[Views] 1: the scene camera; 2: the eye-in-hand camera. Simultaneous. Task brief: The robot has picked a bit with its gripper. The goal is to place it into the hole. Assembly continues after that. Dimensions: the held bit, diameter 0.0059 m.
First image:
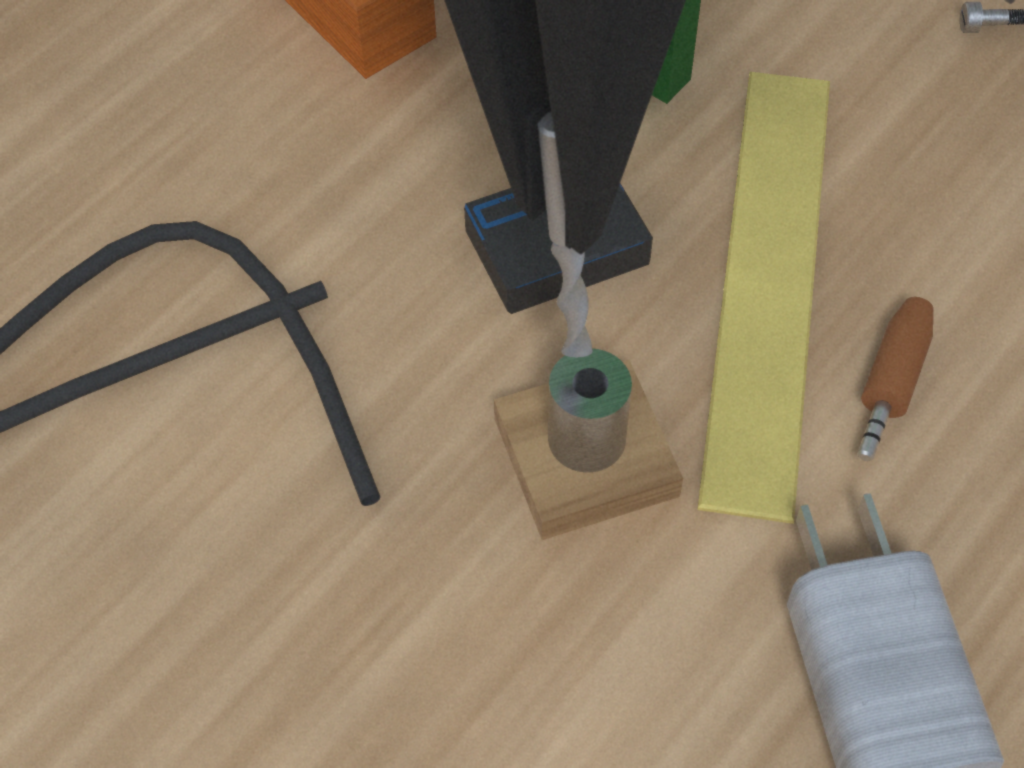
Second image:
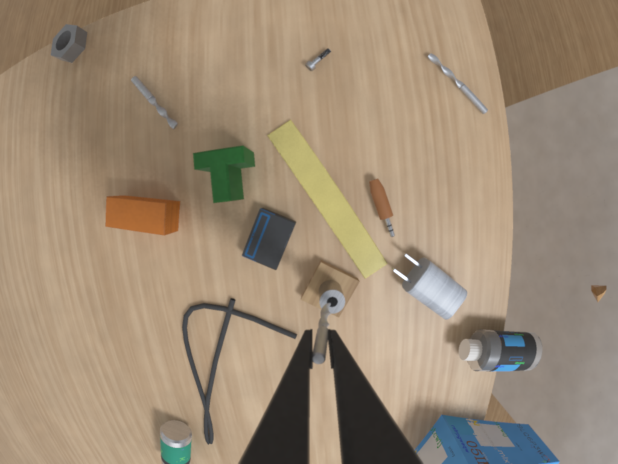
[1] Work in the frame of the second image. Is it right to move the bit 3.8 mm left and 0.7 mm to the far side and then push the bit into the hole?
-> No. That move goes the wrong way. Swing the bit's back end 6 degrees right, pivoting on its leading end. Move the bit 3.8 mm right and 0.7 mm to the far side. Then push it straight in.
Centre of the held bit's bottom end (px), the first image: (576, 351)
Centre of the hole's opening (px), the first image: (590, 383)
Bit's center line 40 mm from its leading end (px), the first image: (564, 209)
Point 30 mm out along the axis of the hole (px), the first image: (596, 293)
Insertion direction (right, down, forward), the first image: [0.01, 0.53, 0.85]
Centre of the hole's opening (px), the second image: (332, 301)
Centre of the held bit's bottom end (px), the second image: (326, 306)
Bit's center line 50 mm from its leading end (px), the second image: (320, 346)
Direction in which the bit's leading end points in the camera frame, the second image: [0.11, -0.14, 0.98]
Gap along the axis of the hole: 6.9 mm
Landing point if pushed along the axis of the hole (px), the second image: (326, 301)
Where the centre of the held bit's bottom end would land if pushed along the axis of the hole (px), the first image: (575, 371)

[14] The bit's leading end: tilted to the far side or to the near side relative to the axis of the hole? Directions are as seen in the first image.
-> Near side

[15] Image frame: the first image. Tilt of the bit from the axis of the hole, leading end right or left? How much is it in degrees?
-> Right, 5 degrees

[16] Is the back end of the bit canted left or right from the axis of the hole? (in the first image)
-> Left

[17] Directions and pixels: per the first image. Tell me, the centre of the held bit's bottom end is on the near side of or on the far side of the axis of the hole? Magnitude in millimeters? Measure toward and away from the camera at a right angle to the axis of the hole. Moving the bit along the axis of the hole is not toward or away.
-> Far side, 2.5 mm

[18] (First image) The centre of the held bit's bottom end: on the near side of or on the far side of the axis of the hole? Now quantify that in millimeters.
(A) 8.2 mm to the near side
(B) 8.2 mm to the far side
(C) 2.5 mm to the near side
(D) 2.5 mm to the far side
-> D
